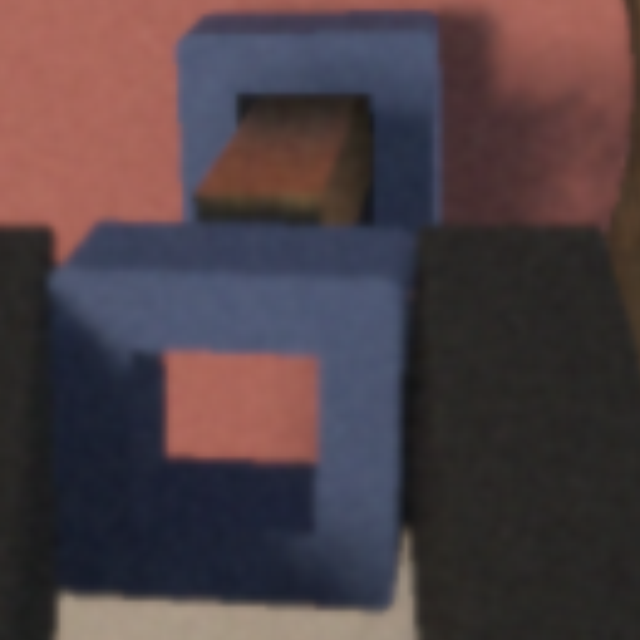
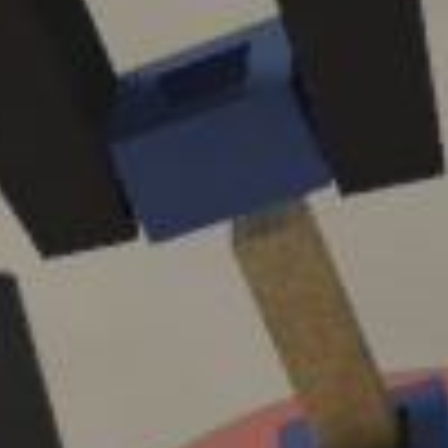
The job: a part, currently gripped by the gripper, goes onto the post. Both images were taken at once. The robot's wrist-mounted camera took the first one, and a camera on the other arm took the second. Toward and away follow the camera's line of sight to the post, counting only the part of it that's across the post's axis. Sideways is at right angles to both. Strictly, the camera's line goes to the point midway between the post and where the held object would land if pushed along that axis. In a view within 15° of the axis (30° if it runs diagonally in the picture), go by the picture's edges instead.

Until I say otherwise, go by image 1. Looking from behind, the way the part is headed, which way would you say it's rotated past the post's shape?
Clockwise.
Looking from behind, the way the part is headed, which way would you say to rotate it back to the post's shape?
Counterclockwise.
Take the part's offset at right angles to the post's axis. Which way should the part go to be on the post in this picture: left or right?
left
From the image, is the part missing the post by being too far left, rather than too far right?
No
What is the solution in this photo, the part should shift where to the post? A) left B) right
A
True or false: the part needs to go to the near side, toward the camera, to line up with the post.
True
